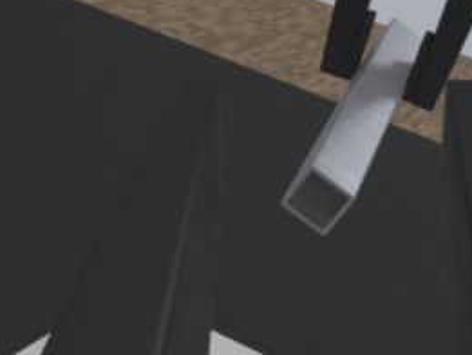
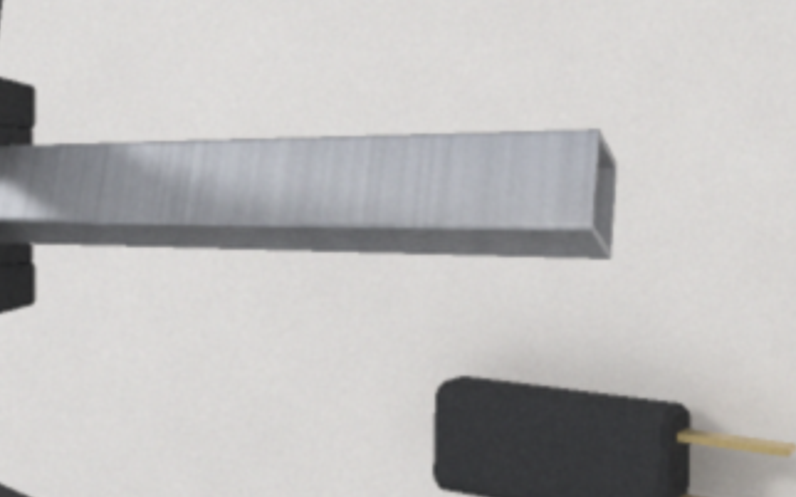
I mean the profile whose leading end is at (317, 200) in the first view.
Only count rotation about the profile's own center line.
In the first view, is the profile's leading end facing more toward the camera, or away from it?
toward
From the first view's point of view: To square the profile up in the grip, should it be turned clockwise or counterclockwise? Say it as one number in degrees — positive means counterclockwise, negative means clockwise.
18
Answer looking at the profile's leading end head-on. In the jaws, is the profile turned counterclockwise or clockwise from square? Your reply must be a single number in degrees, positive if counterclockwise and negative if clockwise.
-18
